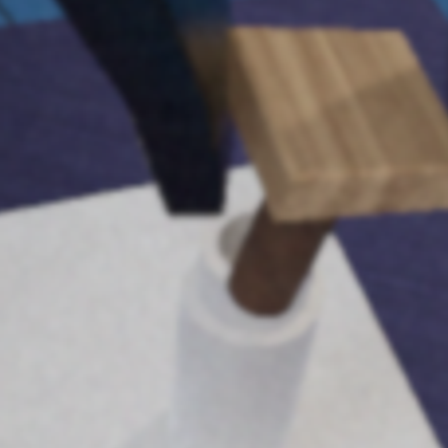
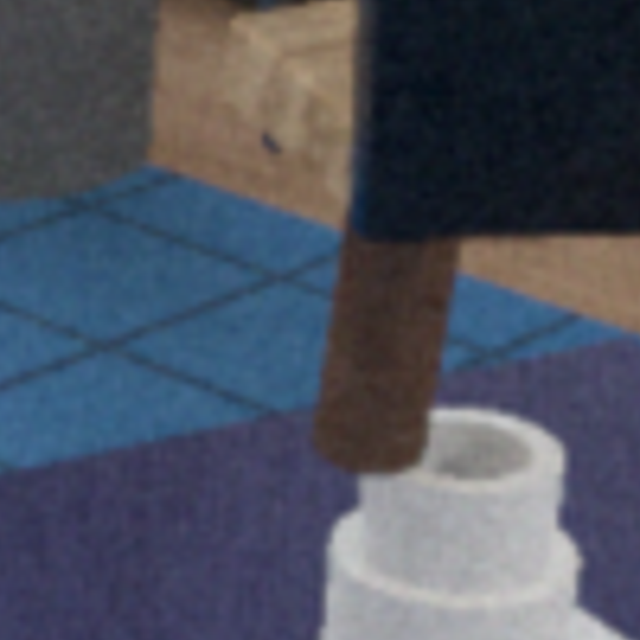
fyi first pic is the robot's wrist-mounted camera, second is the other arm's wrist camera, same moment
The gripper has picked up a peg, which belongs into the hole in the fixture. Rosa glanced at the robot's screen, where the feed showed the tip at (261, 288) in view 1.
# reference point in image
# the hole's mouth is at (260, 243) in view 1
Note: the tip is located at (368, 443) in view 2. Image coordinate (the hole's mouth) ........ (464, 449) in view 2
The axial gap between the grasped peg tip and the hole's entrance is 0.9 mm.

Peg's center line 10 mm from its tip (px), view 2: (387, 331)
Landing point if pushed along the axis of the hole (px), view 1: (260, 293)
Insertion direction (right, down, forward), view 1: [-0.17, 0.70, 0.69]
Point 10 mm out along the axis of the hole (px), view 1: (269, 190)
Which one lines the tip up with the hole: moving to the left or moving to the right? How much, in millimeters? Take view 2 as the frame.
Right, 7.2 mm
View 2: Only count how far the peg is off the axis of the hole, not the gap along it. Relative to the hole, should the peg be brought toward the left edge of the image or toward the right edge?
It should be brought toward the right edge.
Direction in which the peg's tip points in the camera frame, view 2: [-0.13, 0.83, 0.54]
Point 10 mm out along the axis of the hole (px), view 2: (476, 327)
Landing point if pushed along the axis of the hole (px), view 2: (368, 454)
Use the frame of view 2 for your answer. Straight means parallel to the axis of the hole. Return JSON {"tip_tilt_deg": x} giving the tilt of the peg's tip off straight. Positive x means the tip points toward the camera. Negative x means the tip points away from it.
{"tip_tilt_deg": -10}
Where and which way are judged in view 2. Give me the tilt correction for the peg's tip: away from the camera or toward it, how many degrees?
Toward the camera, 10°
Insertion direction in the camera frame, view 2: [-0.08, 0.91, 0.40]
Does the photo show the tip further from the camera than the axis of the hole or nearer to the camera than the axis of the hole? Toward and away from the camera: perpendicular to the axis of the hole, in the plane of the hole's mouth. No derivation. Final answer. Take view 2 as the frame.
Nearer
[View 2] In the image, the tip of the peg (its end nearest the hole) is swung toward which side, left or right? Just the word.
left
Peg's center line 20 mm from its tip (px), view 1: (313, 178)
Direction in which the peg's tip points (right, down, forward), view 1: [-0.34, 0.69, 0.64]
